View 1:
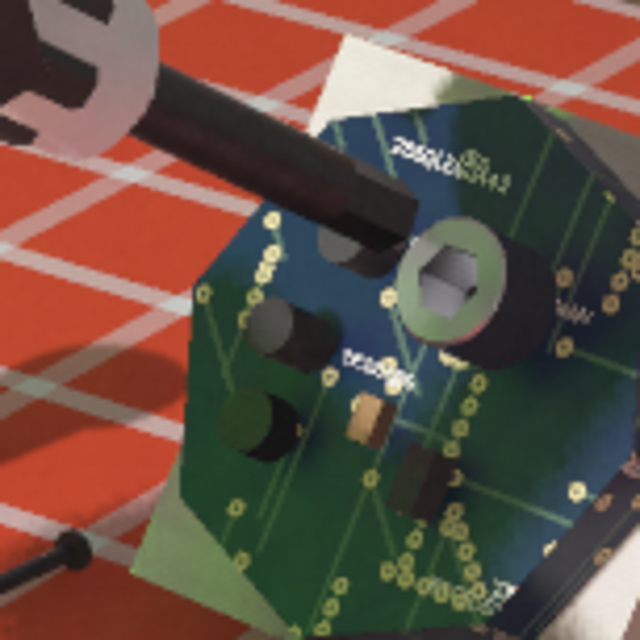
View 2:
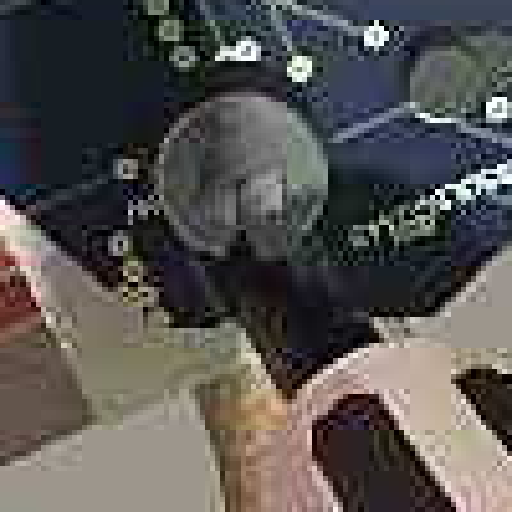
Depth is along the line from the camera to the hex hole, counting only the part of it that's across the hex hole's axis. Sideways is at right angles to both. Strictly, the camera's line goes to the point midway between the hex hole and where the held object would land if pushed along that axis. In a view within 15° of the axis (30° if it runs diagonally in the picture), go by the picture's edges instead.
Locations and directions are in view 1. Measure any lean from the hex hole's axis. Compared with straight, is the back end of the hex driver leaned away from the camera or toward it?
Away from the camera
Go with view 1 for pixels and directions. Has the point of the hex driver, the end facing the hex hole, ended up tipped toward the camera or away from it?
Toward the camera
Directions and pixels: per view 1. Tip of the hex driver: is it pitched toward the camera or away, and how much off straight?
Toward, 9°
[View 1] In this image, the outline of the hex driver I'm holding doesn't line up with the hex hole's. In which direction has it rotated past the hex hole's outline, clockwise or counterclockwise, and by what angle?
Clockwise, 23°.
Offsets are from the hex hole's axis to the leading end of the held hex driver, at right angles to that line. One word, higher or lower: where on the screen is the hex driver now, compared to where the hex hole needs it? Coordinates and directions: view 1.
higher
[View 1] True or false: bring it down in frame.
True
